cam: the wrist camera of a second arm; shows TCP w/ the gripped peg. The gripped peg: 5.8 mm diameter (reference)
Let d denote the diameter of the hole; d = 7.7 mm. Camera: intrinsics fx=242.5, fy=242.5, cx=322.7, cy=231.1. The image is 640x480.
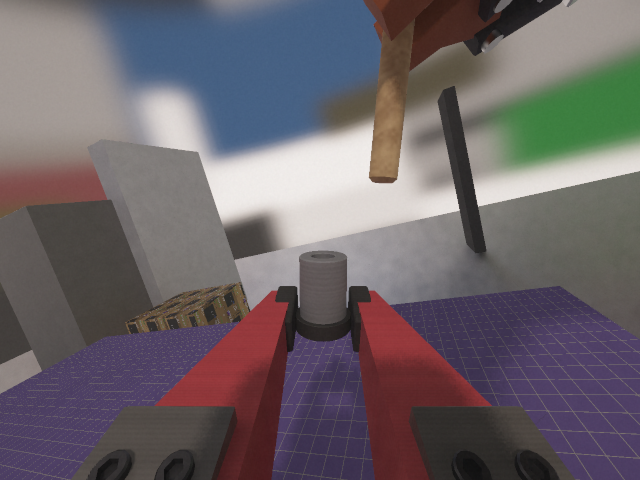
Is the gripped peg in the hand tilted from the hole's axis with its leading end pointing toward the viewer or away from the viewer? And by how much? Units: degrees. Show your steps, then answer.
If it were straight, the gripped peg would be seen about 94° from end-on
It's seen about 96° from end-on
Its back end leans 96 - 94 = 2° away from the viewer, so its leading end points toward the viewer
So: Toward, 2 degrees
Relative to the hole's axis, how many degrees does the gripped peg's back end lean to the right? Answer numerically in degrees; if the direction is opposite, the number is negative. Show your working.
Leading end at (382, 182)
20 mm back along its center line: (393, 80)
If it were straight, that would be at (385, 78)
The difference has a component of 7.8 px to the right
At about 5.19 px/mm, that's 7.8 / 5.19 = 1.5 mm
Its back end leans asin(1.5 / 20) = 4° that way, so its leading end points to the left
So: 4
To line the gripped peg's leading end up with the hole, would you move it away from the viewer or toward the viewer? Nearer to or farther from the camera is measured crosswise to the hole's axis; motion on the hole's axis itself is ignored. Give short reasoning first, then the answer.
Leading end at (382, 182), hole at (323, 255)
Gap along the axis ≈ 21.3 mm
Pushed straight in, it lands at (379, 281)
Its miss has a component of 23.9 px toward the viewer
Scale that way ≈ 1.03 px/mm
Offset = 23.9 / 1.03 = 23.2 mm
So: Away
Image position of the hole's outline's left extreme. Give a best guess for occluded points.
(311, 255)
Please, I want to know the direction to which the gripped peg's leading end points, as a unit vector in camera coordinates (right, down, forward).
[-0.08, 0.99, 0.11]
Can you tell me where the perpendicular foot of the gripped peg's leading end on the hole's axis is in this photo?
(323, 187)
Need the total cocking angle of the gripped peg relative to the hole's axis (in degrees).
5 degrees
